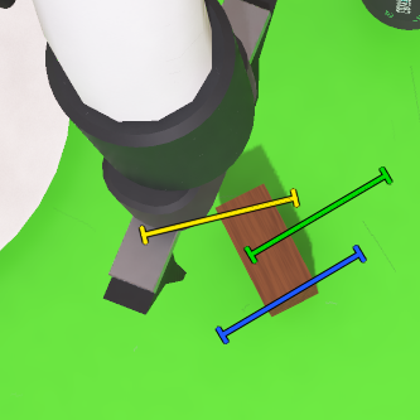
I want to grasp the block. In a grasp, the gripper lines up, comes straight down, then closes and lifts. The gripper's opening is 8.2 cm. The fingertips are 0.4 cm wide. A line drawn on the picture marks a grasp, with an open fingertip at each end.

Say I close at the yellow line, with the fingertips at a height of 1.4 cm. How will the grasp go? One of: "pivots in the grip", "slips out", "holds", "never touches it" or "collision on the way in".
slips out
